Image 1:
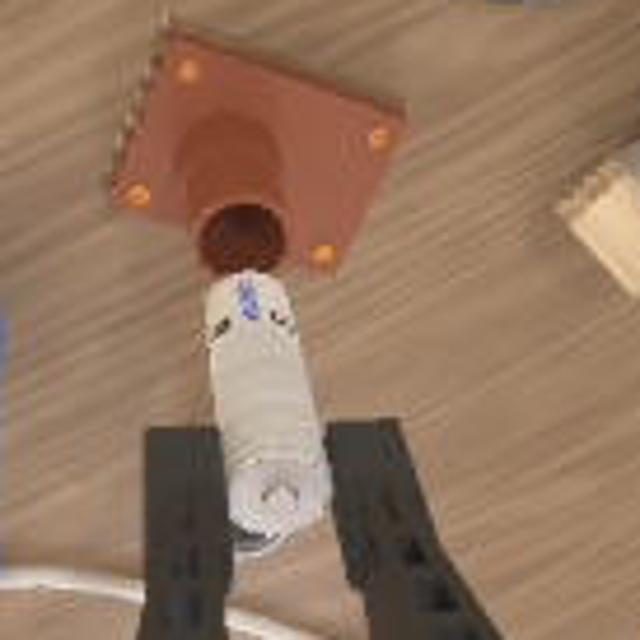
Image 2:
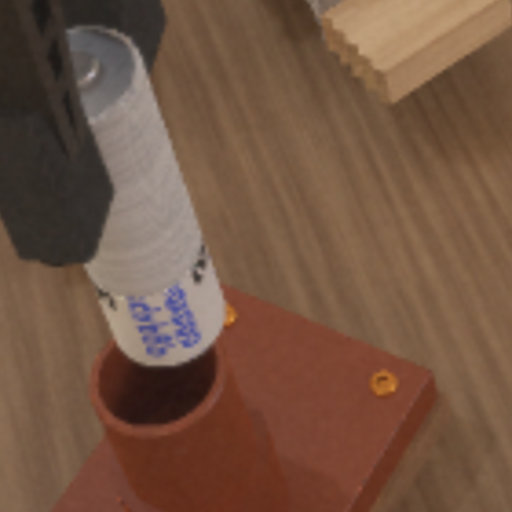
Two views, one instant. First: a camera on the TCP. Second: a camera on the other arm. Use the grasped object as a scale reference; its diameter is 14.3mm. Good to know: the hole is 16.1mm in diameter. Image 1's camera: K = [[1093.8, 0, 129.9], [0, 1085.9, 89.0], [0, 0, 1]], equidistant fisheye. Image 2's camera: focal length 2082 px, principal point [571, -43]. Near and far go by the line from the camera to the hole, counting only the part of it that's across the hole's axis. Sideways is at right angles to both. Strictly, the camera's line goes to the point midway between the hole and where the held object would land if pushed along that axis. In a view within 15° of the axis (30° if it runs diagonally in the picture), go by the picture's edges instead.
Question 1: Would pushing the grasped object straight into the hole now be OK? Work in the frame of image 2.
Not yet. Move the grasped object 4.0 mm left and 3.0 mm away from the camera. Then push it straight in.

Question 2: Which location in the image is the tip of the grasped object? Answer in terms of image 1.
[246, 307]

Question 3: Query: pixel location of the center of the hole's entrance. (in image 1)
[243, 242]

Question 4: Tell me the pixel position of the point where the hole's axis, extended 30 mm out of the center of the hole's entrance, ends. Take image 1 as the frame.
[259, 329]

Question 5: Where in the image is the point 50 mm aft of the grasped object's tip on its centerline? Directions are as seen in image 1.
[279, 497]

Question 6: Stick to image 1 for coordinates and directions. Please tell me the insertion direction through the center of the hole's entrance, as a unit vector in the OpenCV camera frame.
[0.01, -0.33, 0.95]

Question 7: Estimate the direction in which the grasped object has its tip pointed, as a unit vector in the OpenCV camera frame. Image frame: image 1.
[0.01, -0.33, 0.95]

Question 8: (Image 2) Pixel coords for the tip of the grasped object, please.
[170, 319]

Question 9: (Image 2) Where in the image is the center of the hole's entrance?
[157, 373]

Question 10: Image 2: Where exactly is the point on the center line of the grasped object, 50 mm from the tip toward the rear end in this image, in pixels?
[76, 74]

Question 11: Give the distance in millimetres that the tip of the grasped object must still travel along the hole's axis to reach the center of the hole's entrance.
14.7 mm

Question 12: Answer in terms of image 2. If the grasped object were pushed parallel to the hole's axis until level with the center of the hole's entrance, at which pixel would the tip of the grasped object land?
[193, 378]

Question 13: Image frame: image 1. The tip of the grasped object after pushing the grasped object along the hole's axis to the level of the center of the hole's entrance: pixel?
[239, 266]
